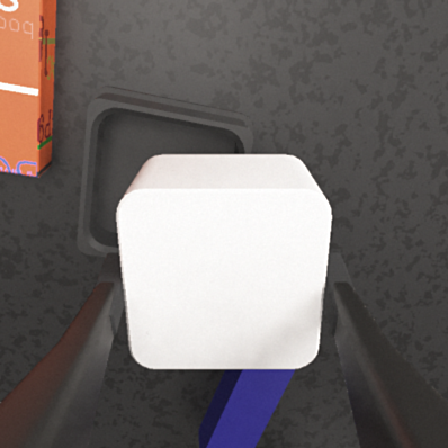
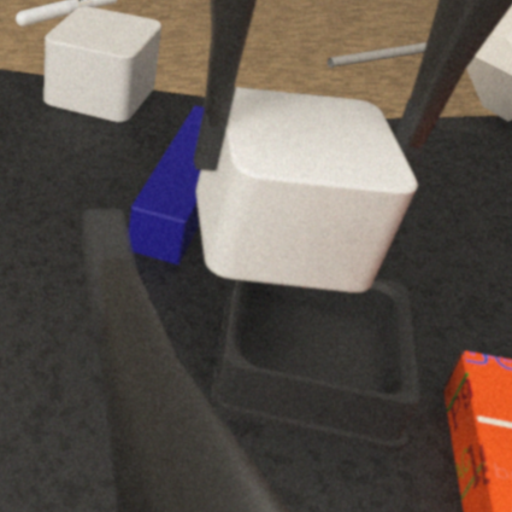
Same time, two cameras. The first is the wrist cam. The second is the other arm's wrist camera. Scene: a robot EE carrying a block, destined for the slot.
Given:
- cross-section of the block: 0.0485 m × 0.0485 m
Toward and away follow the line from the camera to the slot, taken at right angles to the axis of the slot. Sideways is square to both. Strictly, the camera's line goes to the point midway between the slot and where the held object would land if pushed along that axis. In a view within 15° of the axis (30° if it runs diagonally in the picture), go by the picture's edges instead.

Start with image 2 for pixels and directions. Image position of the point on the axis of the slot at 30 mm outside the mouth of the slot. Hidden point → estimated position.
(344, 252)
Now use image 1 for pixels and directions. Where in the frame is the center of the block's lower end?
(223, 233)
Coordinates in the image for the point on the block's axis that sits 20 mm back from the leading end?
(223, 260)
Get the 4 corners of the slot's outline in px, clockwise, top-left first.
(98, 109), (243, 138), (216, 265), (86, 245)
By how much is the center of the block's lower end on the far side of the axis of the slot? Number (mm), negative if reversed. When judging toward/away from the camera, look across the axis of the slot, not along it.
3
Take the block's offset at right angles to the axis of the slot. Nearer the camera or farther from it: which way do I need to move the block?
Nearer the camera.
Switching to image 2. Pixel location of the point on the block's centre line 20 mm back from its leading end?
(296, 181)
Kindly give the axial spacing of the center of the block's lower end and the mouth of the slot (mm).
33
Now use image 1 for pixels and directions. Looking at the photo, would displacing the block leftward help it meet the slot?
Yes
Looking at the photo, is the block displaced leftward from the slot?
No
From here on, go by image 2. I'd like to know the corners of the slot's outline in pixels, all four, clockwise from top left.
(251, 261), (396, 288), (406, 394), (239, 358)
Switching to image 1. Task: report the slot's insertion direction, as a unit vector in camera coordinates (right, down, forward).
[-0.07, -0.44, 0.90]
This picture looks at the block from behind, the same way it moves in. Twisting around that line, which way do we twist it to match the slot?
Clockwise.
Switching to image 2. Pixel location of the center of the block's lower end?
(278, 234)
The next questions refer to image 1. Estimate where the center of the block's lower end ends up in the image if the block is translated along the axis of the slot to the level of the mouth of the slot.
(218, 201)
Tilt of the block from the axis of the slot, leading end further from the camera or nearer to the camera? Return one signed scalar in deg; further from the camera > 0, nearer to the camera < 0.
0.3
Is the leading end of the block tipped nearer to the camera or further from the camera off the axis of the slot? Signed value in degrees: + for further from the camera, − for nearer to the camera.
0.3
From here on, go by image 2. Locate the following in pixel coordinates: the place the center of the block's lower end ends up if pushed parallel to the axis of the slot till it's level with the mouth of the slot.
(258, 311)
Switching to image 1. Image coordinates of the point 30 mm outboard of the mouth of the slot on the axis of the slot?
(157, 222)
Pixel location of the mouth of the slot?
(162, 193)
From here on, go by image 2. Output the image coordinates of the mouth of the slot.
(321, 322)
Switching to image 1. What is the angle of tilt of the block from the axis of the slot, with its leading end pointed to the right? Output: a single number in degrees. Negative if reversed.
3.7
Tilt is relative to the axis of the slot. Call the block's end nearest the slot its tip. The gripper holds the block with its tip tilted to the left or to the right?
The tip is tilted to the right.
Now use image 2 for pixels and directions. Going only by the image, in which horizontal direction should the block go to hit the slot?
Rightward
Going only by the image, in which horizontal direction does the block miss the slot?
Leftward
